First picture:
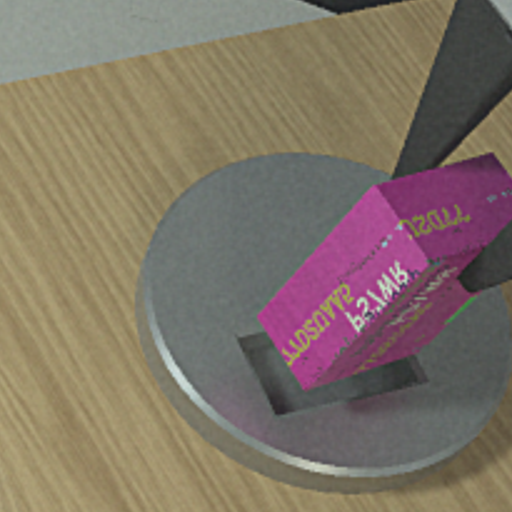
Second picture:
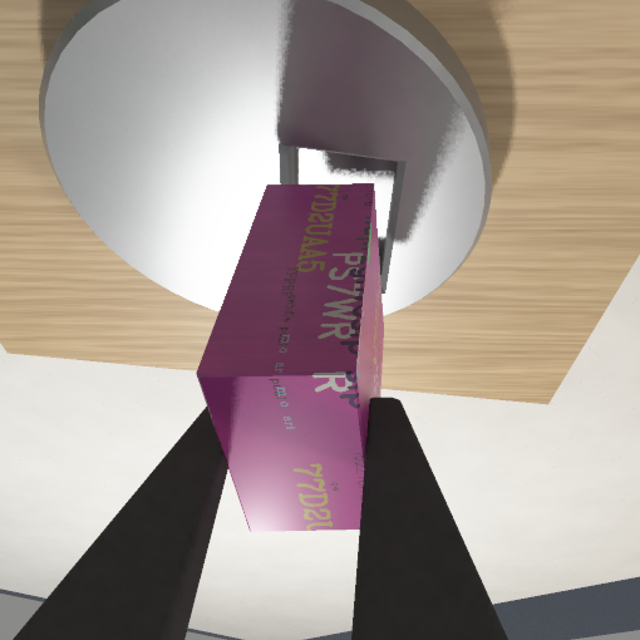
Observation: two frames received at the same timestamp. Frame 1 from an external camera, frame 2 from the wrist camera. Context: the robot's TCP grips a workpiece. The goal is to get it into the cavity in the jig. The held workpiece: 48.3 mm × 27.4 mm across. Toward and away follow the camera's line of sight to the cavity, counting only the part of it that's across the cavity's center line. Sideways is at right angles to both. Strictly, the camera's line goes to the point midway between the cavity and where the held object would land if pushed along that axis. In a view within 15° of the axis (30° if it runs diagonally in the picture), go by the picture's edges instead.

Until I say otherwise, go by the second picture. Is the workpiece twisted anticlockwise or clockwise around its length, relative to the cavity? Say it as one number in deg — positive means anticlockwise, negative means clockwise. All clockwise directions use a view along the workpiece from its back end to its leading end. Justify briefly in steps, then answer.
Across its leading end, its midline runs from (283, 263) to (378, 261)
Matched to the cavity, that would run from (283, 256) to (377, 267)
So it's rolled about 9° anticlockwise
Answer: 9
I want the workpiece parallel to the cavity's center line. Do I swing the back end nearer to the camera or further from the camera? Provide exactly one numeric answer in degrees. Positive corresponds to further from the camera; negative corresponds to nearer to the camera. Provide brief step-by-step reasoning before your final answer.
Leading end at (330, 262)
50 mm back along its center line: (308, 388)
If it were straight, that would be at (308, 418)
The difference has a component of 24.9 px nearer to the camera
At about 2.21 px/mm, that's 24.9 / 2.21 = 11.3 mm
Its back end leans asin(11.3 / 50) = 13° that way, so its leading end points further from the camera
Answer: 13
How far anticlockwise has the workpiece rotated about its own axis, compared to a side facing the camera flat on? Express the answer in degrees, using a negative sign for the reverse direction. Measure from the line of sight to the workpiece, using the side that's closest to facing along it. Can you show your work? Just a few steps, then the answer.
Across its leading end, its midline runs from (283, 263) to (378, 261)
Square to the camera, that would run from (283, 253) to (377, 271)
So it's rolled about 14° anticlockwise
Answer: 14
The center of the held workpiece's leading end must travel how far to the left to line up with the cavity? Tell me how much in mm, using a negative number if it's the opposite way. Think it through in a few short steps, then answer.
Leading end at (330, 262), cavity at (338, 228)
Gap along the axis ≈ 12.5 mm
Pushed straight in, it lands at (335, 231)
Its miss has a component of 3.0 px to the left
Scale that way ≈ 3.48 px/mm
Offset = 3.0 / 3.48 = 0.9 mm
Answer: -0.9
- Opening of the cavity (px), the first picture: (330, 356)
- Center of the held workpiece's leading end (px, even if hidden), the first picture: (337, 335)
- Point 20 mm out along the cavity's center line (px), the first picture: (350, 325)
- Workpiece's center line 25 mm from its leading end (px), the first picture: (379, 292)
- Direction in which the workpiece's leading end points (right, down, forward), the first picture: [-0.27, 0.57, 0.77]
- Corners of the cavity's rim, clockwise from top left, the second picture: (286, 151), (397, 166), (380, 289), (290, 279)
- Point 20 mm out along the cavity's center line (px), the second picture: (331, 279)
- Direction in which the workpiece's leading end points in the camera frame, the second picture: [-0.02, -0.66, 0.75]
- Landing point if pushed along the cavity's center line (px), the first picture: (325, 354)
